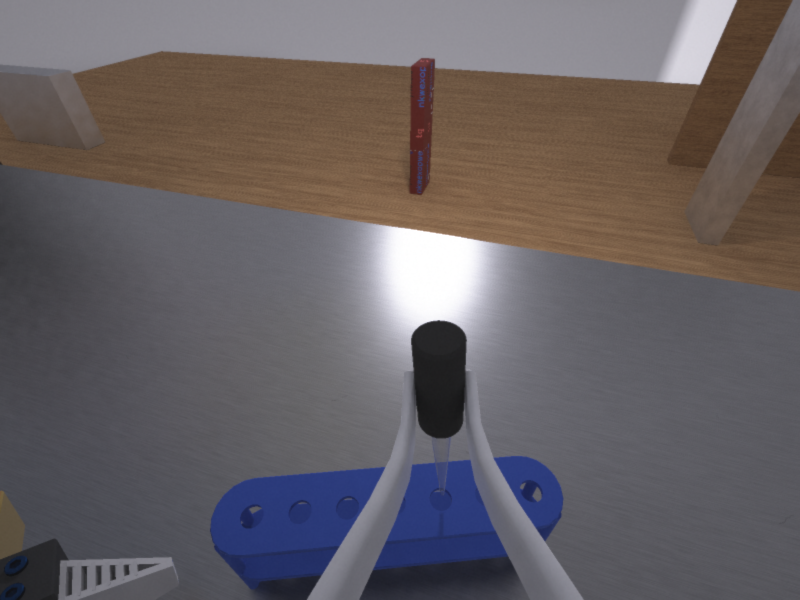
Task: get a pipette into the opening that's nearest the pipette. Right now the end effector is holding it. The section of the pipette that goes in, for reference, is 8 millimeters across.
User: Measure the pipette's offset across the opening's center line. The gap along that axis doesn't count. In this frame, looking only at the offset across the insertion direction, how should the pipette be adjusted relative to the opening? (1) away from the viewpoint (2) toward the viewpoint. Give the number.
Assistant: 2
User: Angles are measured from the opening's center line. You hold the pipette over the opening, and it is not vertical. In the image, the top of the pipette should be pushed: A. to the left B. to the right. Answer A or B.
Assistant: B
